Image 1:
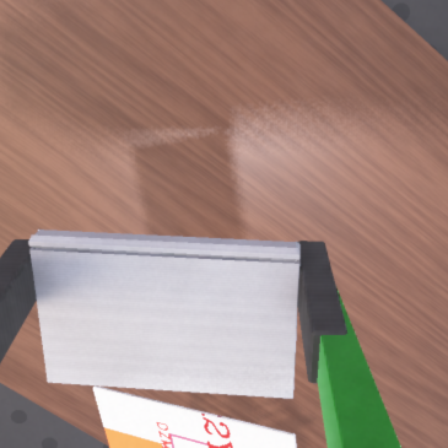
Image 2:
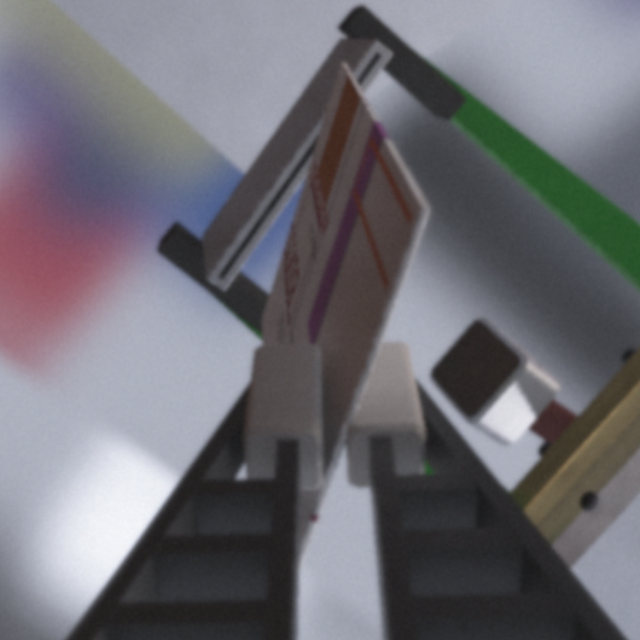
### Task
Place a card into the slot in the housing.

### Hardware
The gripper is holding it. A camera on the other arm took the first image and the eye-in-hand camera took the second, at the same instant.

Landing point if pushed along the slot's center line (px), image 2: (299, 192)
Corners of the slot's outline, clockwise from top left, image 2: (373, 55), (378, 59), (225, 276), (220, 272)
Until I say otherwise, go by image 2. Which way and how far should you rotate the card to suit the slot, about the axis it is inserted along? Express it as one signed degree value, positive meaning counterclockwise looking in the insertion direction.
-20°
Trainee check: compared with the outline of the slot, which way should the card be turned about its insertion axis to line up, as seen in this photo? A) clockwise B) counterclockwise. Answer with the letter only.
A
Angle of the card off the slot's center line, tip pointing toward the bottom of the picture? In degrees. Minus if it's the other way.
-7
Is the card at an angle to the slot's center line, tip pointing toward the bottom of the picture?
No
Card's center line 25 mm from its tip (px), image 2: (308, 241)
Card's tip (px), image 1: (185, 408)
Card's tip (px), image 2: (302, 196)
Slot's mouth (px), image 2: (298, 167)
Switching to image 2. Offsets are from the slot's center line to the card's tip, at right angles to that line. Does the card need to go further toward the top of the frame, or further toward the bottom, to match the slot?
Further toward the top
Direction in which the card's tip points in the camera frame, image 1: [-0.13, -0.94, -0.32]
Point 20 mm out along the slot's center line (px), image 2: (313, 185)
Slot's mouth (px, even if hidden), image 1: (170, 384)
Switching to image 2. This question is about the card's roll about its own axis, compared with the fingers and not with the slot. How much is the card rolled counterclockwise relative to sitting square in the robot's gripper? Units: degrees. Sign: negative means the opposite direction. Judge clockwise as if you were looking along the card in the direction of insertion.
-19
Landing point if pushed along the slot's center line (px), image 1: (184, 395)
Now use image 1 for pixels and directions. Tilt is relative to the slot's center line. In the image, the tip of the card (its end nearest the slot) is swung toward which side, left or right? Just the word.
left
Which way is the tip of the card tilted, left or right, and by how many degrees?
Left, 8 degrees
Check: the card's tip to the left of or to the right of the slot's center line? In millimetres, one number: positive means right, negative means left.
3.2
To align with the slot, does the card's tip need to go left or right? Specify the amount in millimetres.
3.2 mm left
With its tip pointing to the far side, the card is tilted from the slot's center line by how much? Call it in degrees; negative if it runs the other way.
2
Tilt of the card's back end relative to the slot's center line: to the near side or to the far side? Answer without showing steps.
Near side
